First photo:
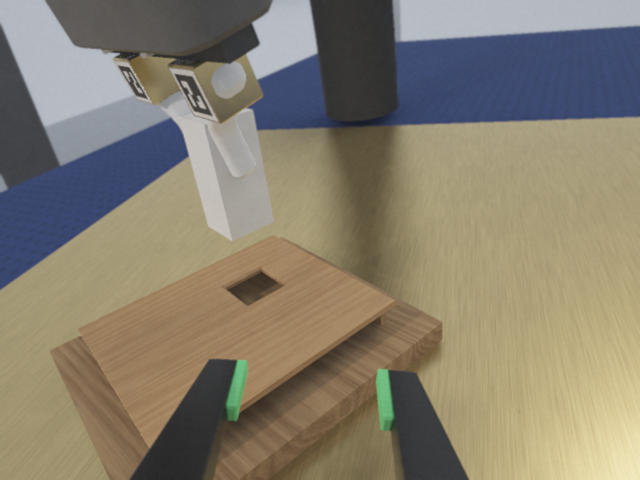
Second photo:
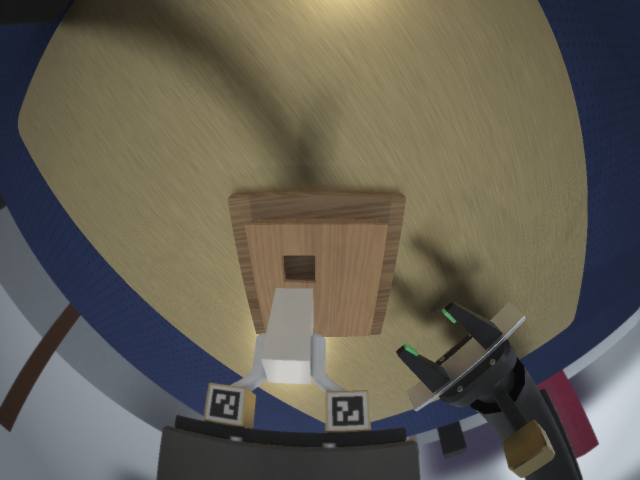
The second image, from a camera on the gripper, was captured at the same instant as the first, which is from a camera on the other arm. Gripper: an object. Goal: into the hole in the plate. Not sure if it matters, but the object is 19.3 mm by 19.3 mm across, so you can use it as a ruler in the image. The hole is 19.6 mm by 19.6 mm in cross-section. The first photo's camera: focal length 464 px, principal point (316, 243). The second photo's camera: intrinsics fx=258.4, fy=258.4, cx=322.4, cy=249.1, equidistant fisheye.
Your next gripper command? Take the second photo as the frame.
It's lined up and straight, so slide it straight in.

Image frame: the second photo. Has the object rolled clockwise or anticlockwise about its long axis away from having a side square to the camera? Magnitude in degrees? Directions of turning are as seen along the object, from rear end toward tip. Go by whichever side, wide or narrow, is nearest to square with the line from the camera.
9° anticlockwise
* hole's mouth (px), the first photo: (254, 284)
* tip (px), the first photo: (240, 224)
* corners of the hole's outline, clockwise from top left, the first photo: (223, 286), (260, 267), (285, 283), (247, 304)
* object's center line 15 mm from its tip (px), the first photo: (232, 189)
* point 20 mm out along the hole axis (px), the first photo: (245, 245)
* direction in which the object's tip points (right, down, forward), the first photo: [0.12, 0.86, 0.50]
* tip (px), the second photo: (295, 301)
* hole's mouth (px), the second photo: (299, 269)
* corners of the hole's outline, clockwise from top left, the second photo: (282, 256), (314, 256), (315, 281), (285, 281)
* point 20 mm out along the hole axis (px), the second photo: (296, 290)
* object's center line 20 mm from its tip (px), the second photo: (292, 330)
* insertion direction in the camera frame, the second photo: [0.00, -0.52, 0.85]
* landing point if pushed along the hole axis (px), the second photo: (299, 269)
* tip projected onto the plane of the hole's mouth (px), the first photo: (254, 284)
